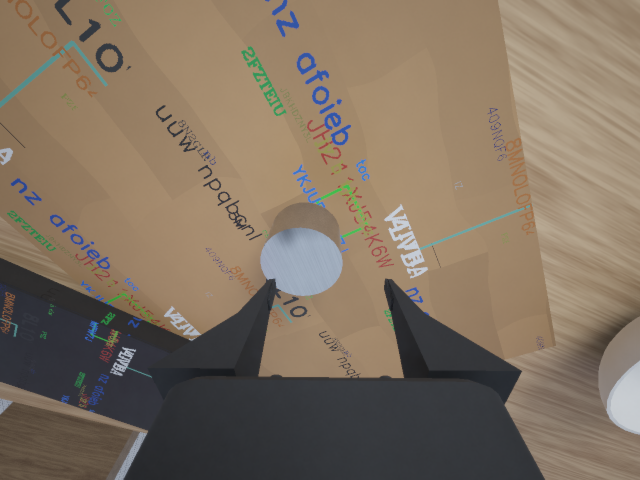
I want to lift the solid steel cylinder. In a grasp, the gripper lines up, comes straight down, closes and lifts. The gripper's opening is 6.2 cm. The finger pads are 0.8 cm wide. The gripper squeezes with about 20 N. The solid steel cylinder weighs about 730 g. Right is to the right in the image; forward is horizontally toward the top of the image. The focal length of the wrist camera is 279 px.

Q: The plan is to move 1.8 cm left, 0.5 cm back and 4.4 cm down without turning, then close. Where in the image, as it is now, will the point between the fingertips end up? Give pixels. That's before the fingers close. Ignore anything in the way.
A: [304, 249]

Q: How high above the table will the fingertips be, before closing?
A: 2.1 cm

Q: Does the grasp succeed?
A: Yes.

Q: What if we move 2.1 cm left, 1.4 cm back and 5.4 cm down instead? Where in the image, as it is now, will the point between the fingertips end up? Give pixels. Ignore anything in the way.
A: [302, 253]

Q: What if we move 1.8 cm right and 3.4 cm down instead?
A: [356, 252]
